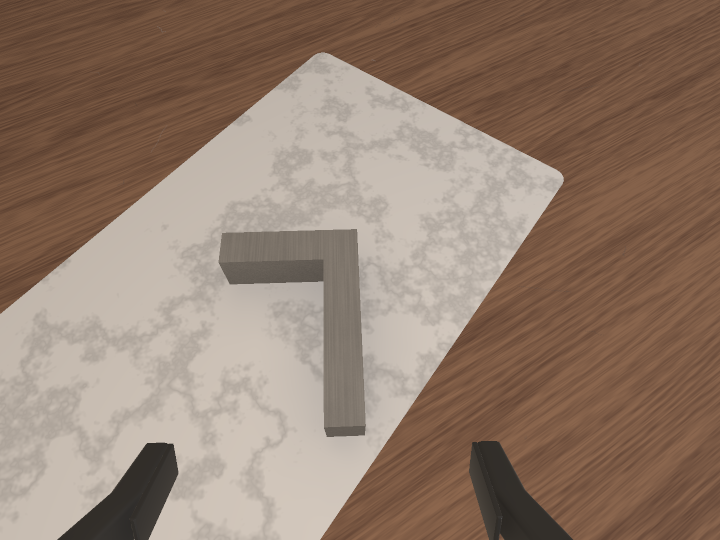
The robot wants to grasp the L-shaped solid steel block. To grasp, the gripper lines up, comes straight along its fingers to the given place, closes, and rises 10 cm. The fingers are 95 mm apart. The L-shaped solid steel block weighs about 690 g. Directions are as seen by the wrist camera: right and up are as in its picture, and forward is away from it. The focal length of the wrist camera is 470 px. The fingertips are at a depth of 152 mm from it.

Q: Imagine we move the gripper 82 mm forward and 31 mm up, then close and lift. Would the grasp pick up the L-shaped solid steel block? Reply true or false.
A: false

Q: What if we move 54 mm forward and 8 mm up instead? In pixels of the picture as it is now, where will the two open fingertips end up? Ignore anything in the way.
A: (224, 390) and (441, 389)

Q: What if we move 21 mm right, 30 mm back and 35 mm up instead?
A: (212, 368) and (576, 367)

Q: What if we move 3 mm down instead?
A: (176, 468) and (470, 466)

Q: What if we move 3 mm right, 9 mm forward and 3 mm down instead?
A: (195, 457) and (473, 456)

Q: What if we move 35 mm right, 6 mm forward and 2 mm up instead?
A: (288, 446) and (571, 445)

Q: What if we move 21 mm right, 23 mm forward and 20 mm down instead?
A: (256, 487) and (511, 486)

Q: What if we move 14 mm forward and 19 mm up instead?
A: (191, 389) and (461, 388)
